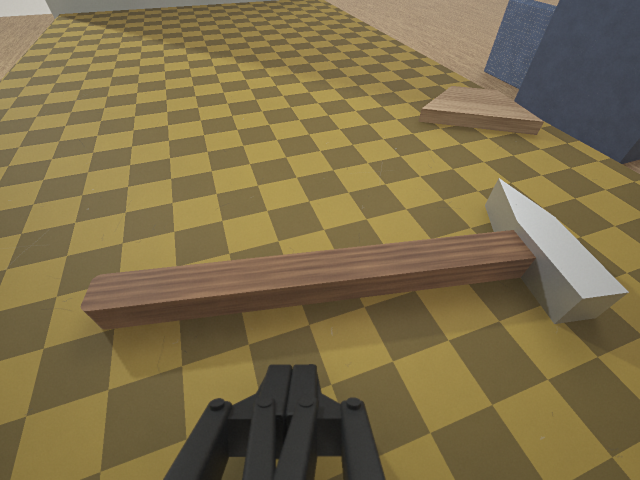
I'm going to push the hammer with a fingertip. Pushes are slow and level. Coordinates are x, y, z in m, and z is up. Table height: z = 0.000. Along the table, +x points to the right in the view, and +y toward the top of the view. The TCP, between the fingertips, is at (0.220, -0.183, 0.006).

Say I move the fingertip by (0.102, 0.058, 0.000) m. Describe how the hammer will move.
It slides, and turns clockwise by about 5° (seen from above).

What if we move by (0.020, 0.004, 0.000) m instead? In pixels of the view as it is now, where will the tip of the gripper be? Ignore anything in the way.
(341, 373)
